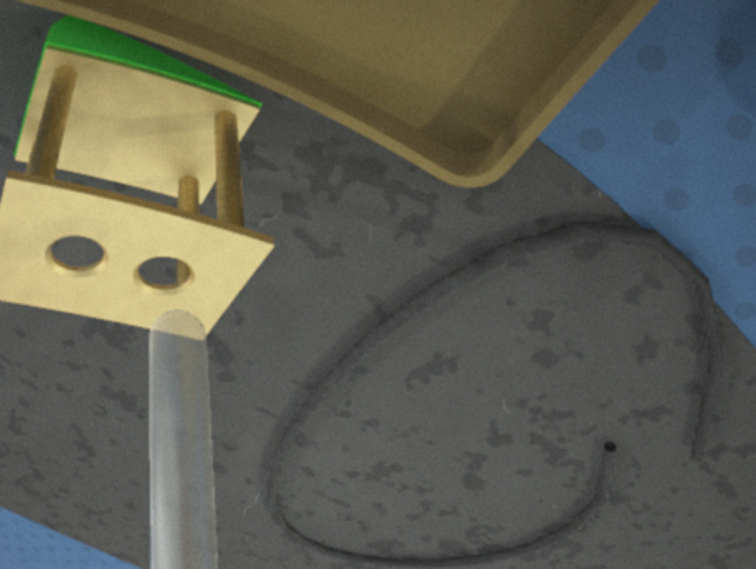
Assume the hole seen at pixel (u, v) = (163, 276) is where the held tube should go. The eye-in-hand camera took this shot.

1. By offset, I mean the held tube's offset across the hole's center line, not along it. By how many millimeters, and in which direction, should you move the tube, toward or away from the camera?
14.2 mm away from the camera
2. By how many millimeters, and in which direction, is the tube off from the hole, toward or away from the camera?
14.2 mm toward the camera
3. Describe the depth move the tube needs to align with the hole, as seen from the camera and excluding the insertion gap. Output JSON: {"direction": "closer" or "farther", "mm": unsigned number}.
{"direction": "farther", "mm": 14.2}
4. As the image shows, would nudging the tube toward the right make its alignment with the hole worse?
Yes
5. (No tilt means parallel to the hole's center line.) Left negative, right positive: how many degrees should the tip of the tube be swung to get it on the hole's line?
2°
